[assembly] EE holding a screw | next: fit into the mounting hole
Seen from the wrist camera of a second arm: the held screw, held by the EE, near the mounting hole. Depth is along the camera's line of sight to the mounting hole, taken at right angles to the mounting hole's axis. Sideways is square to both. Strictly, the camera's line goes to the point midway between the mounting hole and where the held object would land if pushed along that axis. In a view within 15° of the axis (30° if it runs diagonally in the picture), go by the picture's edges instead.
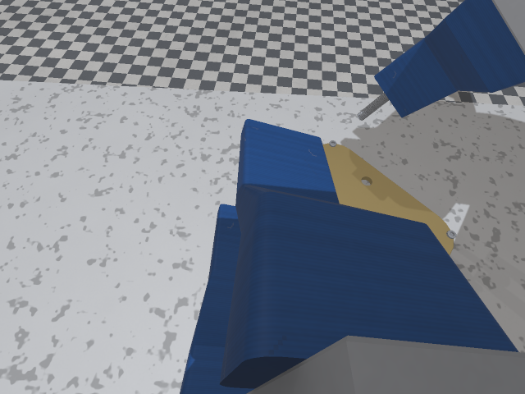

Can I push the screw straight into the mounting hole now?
No. Swing the screw's top 23° to the left and 2° further from the camera, pivoting on its tip. Shift the screw 19 mm to the right and 23 mm nearer to the camera. Then push it straight in.
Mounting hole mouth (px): [366, 181]
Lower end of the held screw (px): [360, 116]
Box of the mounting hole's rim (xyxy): [361, 176, 372, 185]
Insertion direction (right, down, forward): [-0.02, 0.51, 0.86]
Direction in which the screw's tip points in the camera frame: [-0.35, 0.27, 0.90]
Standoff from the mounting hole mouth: 21 mm
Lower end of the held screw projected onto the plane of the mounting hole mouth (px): [349, 141]
